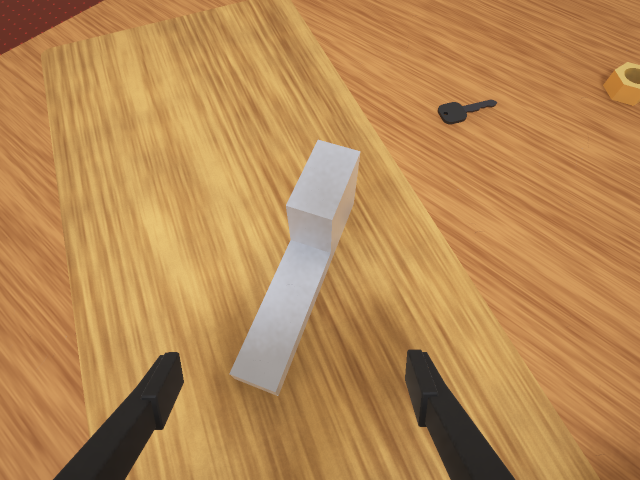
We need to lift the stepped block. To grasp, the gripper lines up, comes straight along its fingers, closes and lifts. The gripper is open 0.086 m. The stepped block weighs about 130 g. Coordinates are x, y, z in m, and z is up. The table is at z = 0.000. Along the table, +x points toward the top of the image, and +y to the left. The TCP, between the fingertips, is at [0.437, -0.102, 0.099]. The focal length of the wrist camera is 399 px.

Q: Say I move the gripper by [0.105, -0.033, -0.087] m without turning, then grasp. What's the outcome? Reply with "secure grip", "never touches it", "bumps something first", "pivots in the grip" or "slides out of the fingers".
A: bumps something first
